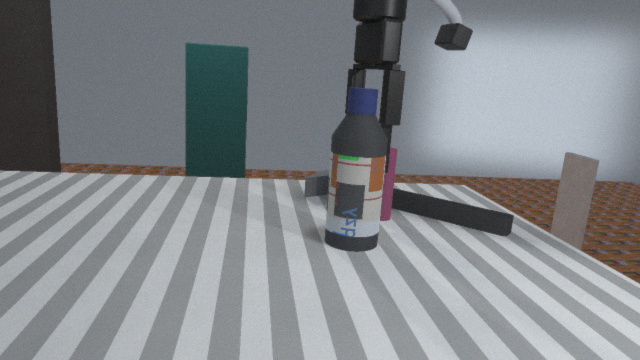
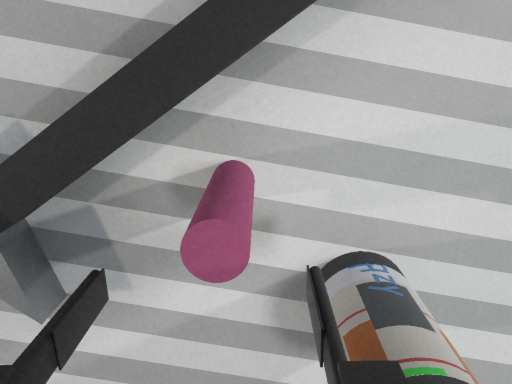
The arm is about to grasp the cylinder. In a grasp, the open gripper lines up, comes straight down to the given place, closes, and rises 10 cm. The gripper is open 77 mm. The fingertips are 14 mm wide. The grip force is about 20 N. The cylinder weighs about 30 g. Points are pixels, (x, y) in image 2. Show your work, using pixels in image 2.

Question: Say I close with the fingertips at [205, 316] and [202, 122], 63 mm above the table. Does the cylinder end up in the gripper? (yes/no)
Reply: Way in: clear.
The fingers overlap it by 22 mm from their tips.
Width at the pads: 21 mm
Once gripped, the pads press on it head-on.
Weight: about 30 g
Center of mass: [226, 207], 7 mm horizontally from the middle of where it's gripped
The pads can hold that.
Answer: yes
